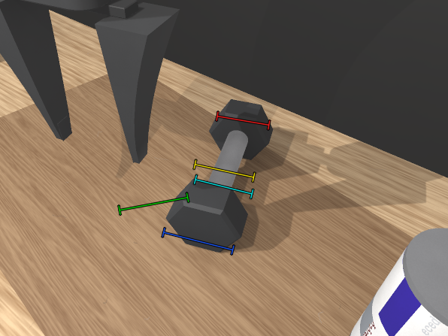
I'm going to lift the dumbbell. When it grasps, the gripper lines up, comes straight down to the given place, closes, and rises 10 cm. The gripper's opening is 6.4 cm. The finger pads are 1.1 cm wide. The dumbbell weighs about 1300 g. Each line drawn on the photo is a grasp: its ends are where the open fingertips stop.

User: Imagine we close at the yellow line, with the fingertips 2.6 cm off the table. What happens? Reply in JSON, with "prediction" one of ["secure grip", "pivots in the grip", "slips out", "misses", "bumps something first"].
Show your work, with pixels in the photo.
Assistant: Open fingertips: [195, 164] and [253, 177]
Way in: clear.
The fingers overlap it by 1.7 cm from their tips.
Width at the pads: 2.3 cm
Once gripped, the pads press on it head-on.
Weight: about 1300 g
Center of mass: [226, 168], 0.0 cm horizontally from the middle of where it's gripped
The pads can hold that.
Answer: {"prediction": "secure grip"}
